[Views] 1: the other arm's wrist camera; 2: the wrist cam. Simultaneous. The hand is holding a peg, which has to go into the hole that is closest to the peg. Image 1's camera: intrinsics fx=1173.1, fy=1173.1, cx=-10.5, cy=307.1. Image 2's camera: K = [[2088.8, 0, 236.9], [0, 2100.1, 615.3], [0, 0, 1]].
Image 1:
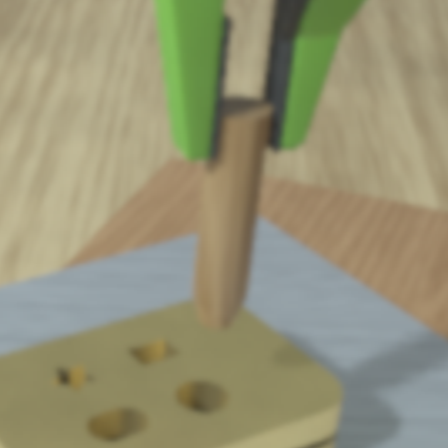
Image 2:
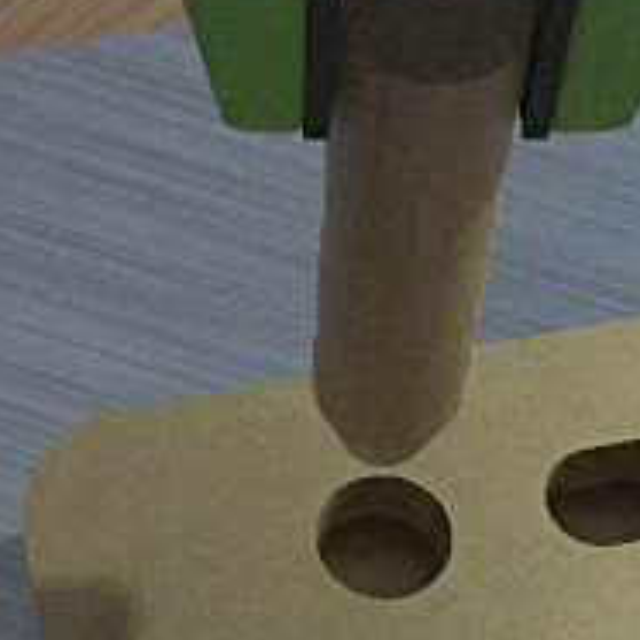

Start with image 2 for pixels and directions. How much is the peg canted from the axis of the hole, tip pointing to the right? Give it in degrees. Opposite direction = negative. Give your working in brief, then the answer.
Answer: Tip at (382, 426)
30 mm back along its center line: (413, 175)
If it were straight, that would be at (421, 180)
The difference has a component of 8.5 px to the left
At about 16.72 px/mm, that's 8.5 / 16.72 = 0.5 mm
Its back end leans asin(0.5 / 30) = 1° that way, so its tip points to the right
Final answer: 1
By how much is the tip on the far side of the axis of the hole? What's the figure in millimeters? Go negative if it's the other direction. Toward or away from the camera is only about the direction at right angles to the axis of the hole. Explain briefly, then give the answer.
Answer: Image 2: tip at (382, 426), hole at (384, 536)
Image 1: tip at (216, 320), hole at (202, 396)
Let g be the gap along the axis, d the offset away from image 2's camera, and s the offset to the right in image 2
s ≈ -1.6 mm
In image 2 it looks 7.8 mm out along the axis: 0.45 g + 0.89 d + 0.01 s = 7.8
In image 1 it looks 15.2 mm out along the axis: 0.81 g - 0.56 d - 0.16 s = 15.2
Solving: g = 18.2 mm, d = -0.4 mm
Final answer: -0.4
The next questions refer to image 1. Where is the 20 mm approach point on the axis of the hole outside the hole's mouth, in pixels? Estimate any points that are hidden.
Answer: (209, 313)
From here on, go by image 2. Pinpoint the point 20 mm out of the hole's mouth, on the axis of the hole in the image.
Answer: (406, 413)
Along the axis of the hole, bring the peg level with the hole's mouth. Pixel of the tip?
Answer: (364, 536)
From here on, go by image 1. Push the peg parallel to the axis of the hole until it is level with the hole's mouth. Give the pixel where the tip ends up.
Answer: (209, 394)
